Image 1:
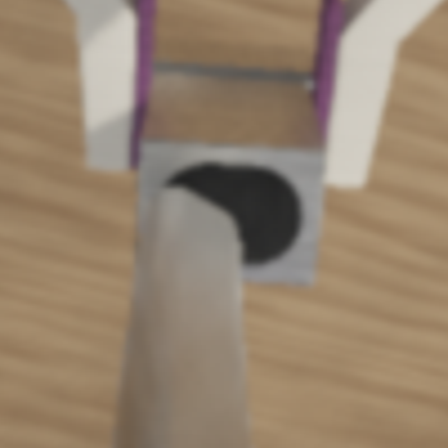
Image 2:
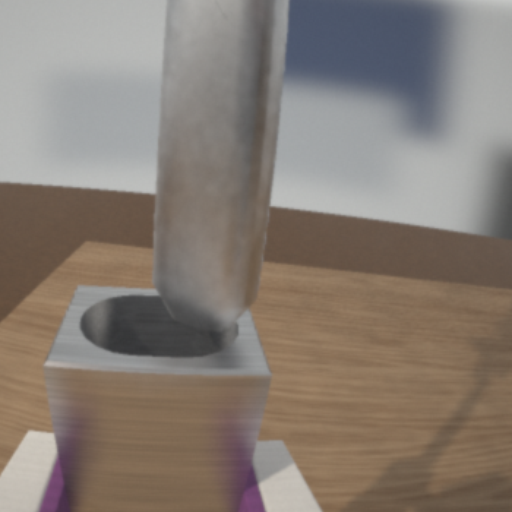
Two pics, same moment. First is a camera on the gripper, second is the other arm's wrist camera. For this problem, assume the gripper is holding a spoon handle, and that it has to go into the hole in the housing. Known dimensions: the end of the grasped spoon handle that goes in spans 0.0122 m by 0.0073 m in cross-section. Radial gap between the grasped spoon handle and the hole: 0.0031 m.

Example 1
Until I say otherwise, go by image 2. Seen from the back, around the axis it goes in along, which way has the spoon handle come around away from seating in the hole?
Clockwise
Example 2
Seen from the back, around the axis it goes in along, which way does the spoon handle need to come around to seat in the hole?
Counterclockwise
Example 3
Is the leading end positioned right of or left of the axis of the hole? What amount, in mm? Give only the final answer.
right, 4.8 mm
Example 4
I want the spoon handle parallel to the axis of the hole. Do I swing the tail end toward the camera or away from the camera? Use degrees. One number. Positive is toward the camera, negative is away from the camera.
0
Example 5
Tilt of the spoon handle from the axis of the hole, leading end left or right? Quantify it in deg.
0 deg
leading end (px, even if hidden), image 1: (190,215)
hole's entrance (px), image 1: (229,215)
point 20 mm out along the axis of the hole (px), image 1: (232,275)
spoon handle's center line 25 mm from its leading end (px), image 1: (188,294)
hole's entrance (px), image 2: (159,322)
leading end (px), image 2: (201,318)
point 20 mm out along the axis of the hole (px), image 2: (167,146)
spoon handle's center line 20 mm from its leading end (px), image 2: (216,141)
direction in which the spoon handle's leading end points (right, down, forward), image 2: [-0.06, 0.93, 0.36]
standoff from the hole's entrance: 0.8 mm
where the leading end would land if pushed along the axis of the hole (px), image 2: (200,324)
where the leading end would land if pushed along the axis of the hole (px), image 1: (190,213)
